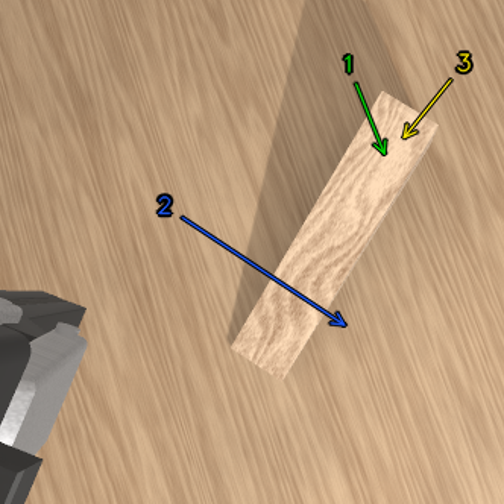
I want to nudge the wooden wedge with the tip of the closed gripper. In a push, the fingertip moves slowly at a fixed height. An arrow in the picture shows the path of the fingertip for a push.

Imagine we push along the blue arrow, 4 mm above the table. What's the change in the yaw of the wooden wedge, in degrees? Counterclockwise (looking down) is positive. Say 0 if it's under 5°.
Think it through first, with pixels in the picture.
The push goes from (182, 217) to (344, 324).
In the picture, it goes mostly right.
The center of mass is at (353, 206).
The push's line passes below the center of mass.
Pushing right, below the center of mass, turns it counterclockwise.
Answer: 37
